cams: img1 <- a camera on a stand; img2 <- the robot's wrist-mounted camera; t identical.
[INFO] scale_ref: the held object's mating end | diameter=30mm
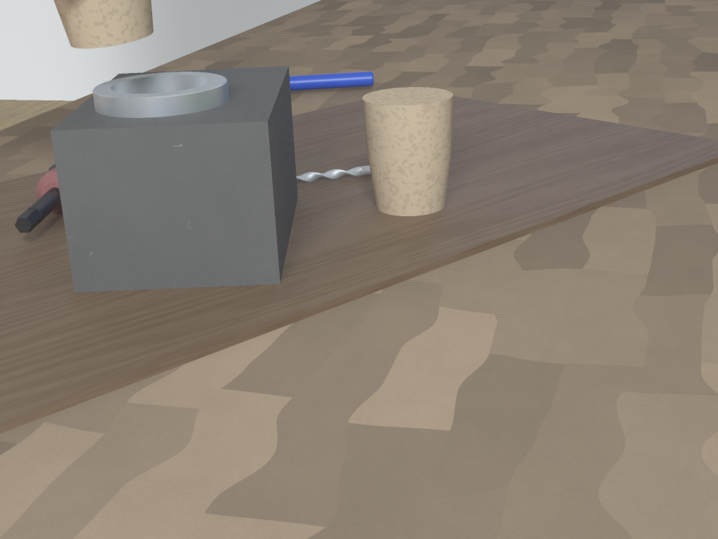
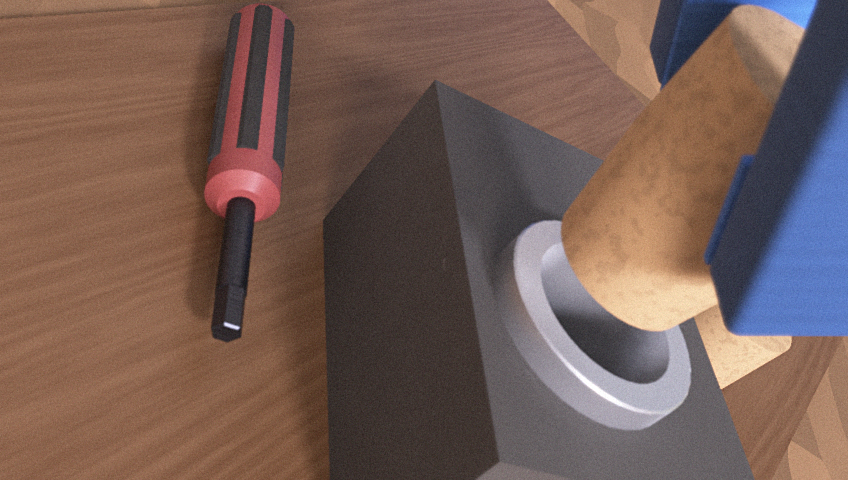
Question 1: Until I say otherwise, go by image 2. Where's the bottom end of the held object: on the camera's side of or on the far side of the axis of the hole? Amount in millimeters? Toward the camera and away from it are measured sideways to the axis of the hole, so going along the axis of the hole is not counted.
Camera's side, 12.3 mm

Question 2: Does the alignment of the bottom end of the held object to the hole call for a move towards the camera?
No

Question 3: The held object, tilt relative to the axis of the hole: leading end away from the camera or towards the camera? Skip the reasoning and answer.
Away

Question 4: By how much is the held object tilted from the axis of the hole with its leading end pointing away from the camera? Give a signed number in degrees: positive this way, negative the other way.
6
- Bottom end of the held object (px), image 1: [112, 38]
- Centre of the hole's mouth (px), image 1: [160, 83]
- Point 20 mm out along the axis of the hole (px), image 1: [153, 18]
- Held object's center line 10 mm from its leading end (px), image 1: [104, 4]
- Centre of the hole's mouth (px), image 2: [606, 310]
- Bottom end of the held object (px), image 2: [624, 262]
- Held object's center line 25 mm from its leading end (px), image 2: [738, 165]
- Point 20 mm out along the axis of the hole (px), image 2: [687, 244]
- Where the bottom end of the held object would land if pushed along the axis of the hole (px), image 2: [562, 315]
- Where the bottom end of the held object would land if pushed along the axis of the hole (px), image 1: [118, 88]

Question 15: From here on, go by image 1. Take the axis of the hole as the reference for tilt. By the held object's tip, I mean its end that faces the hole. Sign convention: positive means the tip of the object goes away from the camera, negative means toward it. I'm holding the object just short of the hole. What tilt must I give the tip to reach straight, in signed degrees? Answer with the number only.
-3

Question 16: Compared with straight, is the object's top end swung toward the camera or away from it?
The top end is swung toward the camera.
